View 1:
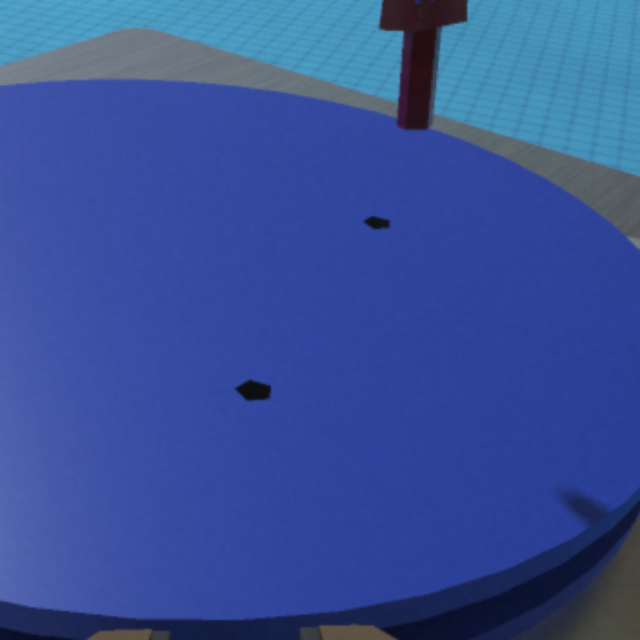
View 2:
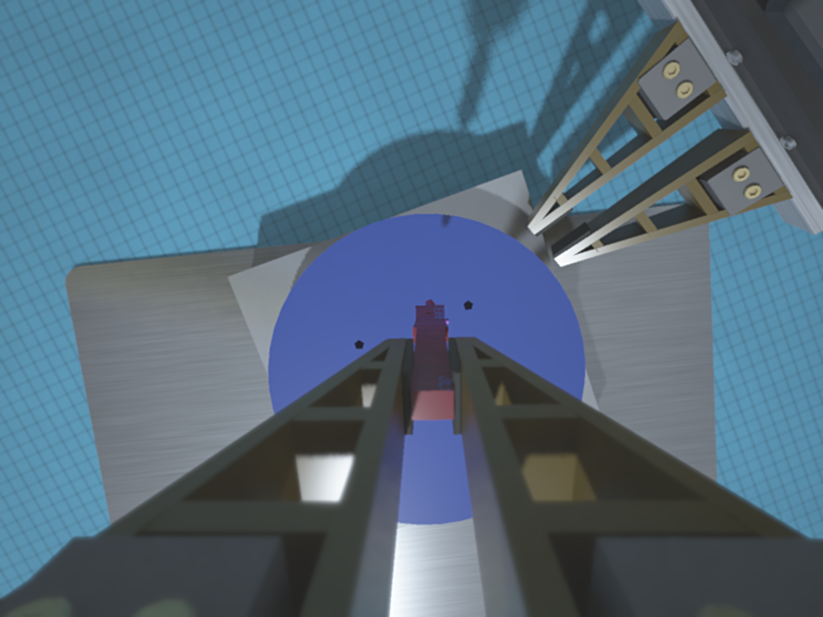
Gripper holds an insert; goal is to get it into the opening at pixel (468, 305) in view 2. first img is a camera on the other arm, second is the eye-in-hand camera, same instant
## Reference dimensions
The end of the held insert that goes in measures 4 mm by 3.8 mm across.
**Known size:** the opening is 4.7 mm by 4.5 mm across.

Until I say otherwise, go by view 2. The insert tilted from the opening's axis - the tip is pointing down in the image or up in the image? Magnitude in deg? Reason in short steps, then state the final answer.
Tip at (429, 304)
50 mm back along its center line: (431, 355)
If it were straight, that would be at (443, 319)
The difference has a component of 36.0 px down in the image
At about 3.91 px/mm, that's 36.0 / 3.91 = 9.2 mm
Its back end leans asin(9.2 / 50) = 11° that way, so its tip points up in the image
=> Up, 11°
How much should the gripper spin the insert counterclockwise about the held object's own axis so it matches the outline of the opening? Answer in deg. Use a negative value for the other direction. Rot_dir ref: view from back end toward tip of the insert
+18
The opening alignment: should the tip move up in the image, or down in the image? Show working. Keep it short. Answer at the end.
Tip at (429, 304), opening at (468, 305)
Gap along the axis ≈ 28.4 mm
Pushed straight in, it lands at (425, 299)
Its miss has a component of 6.4 px up in the image
Scale that way ≈ 2.14 px/mm
Offset = 6.4 / 2.14 = 3.0 mm
=> Down
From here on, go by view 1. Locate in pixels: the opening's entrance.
(254, 390)
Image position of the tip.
(414, 127)
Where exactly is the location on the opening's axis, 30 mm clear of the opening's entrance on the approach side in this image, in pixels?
(283, 147)
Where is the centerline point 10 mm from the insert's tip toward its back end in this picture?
(423, 27)
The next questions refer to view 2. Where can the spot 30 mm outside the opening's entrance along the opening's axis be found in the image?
(481, 312)
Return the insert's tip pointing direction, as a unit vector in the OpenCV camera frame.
[0.04, -0.27, 0.96]
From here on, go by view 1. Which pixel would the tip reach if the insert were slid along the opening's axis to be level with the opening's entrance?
(369, 344)
